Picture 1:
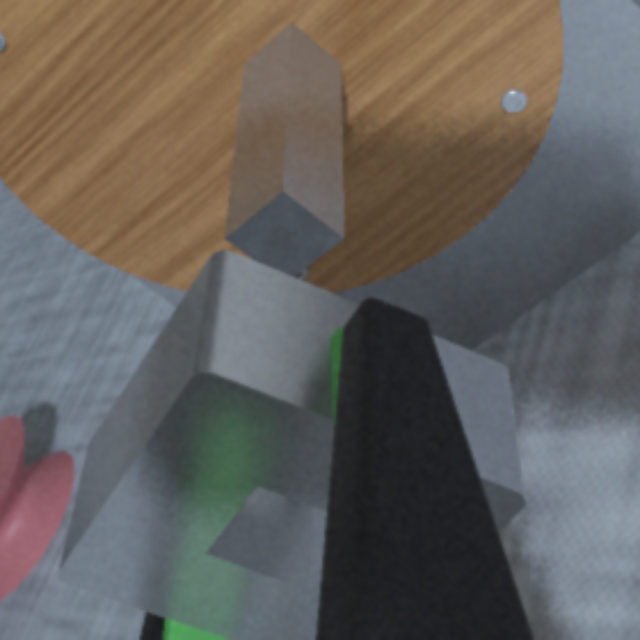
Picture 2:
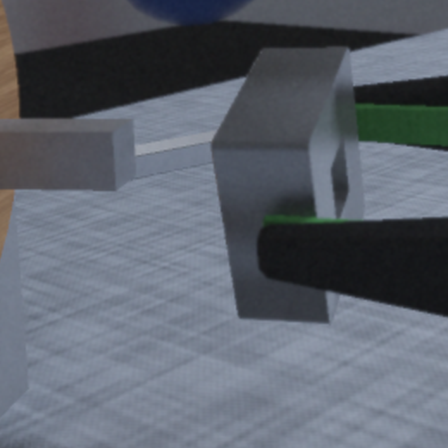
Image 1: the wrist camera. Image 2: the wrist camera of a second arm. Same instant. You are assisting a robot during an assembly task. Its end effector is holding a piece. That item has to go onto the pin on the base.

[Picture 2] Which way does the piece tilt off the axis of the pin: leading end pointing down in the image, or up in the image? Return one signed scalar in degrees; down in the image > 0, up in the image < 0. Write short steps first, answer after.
Leading end at (251, 178)
10 mm back along its center line: (301, 179)
If it were straight, that would be at (302, 178)
The difference has a component of 0.6 px down in the image
At about 5.27 px/mm, that's 0.6 / 5.27 = 0.1 mm
Its rear end leans asin(0.1 / 10) = 1° that way, so its leading end points up in the image
So: -1
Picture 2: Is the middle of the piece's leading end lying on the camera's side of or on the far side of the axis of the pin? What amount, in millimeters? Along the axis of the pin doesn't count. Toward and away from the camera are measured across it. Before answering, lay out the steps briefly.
Picture 2: leading end at (251, 178), pin at (124, 154)
Picture 1: leading end at (292, 408), pin at (284, 238)
Let g be the gap along the axis, d the offset away from picture 2's camera, and s the offset downward in picture 2
s ≈ 4.4 mm
In picture 2 it looks 24.4 mm out along the axis: 0.94 g + 0.35 d = 24.4
In picture 1 it looks 2.0 mm across the axis (right is positive): 0.84 d + 0.55 s = 2.0
Solving: g = 26.1 mm, d = -0.5 mm
So: camera's side, 0.5 mm
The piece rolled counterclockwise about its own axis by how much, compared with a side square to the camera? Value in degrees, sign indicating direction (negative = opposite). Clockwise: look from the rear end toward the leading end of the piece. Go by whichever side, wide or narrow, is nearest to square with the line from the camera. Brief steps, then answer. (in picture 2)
Across its leading end, its midline runs from (238, 89) to (263, 260)
Square to the camera, that would run from (254, 78) to (248, 280)
So it's rolled about 32° counterclockwise
So: 32
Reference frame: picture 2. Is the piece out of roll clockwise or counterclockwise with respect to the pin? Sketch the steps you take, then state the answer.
Across its leading end, its midline runs from (238, 89) to (263, 260)
Matched to the pin, that would run from (246, 79) to (256, 274)
So it's rolled about 17° counterclockwise
So: counterclockwise
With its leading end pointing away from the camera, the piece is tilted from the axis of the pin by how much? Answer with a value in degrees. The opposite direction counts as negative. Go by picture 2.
2
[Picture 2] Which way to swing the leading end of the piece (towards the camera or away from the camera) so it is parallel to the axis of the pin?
towards
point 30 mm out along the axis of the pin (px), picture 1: (276, 410)
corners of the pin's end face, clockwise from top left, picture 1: (224, 238), (282, 190), (344, 238), (285, 284)
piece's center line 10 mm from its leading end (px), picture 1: (288, 480)
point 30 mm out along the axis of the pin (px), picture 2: (271, 155)
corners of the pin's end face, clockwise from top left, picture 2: (112, 132), (133, 118), (136, 175), (116, 191)
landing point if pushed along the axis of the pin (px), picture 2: (123, 176)
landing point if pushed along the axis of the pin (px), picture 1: (297, 260)
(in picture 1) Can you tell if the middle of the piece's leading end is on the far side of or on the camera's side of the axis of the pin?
far side
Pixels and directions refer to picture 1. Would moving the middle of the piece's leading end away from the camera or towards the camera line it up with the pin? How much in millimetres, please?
towards, 3.9 mm
